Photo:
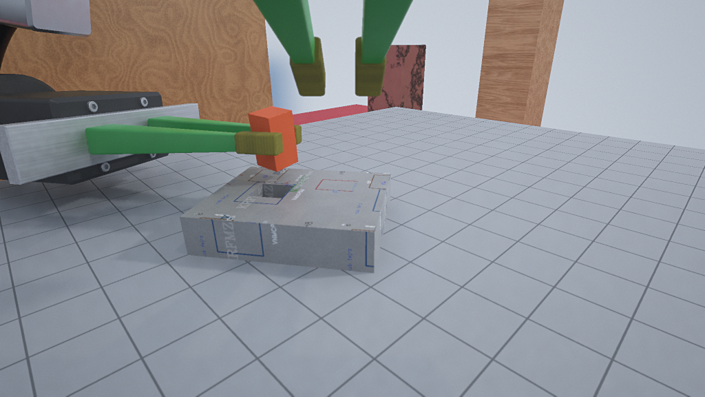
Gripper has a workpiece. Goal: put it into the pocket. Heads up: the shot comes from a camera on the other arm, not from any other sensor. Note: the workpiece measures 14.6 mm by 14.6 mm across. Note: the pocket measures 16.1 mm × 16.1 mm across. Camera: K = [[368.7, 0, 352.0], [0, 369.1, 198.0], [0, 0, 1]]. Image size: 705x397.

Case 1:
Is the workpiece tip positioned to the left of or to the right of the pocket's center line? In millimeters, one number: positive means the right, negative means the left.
4

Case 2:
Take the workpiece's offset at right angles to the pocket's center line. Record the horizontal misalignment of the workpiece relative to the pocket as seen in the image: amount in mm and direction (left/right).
4 mm right

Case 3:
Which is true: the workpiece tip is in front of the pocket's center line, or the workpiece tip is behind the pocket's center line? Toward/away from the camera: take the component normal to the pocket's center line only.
behind

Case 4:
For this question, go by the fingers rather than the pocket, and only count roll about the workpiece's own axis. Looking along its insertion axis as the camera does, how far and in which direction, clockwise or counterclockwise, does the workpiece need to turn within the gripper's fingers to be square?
It needs to turn 28° counterclockwise in the fingers.

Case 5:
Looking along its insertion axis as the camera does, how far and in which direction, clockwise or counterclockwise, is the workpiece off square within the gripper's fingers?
It's 28° clockwise off square in the fingers.

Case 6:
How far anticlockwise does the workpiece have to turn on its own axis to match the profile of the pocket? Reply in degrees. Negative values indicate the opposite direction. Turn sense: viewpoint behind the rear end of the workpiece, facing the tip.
28

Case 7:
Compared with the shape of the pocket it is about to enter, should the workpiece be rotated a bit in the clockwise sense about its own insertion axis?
No

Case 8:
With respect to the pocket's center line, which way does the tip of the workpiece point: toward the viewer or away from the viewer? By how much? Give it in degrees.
6 deg away

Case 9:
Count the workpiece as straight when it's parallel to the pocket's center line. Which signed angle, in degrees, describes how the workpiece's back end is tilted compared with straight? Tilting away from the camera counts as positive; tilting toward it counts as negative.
-6°
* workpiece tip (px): [278, 163]
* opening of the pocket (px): [271, 190]
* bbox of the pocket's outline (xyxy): [247, 183, 293, 198]
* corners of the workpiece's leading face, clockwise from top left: [257, 165], [279, 155], [298, 161], [276, 172]
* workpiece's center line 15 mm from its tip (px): [273, 135]
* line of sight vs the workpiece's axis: 67 deg
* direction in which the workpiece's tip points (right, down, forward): [0.04, 0.87, 0.49]

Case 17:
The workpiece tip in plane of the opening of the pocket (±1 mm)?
no
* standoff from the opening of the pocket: 7 mm
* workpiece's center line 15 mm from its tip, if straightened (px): [275, 134]
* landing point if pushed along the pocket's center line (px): [279, 177]
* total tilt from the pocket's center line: 7 deg
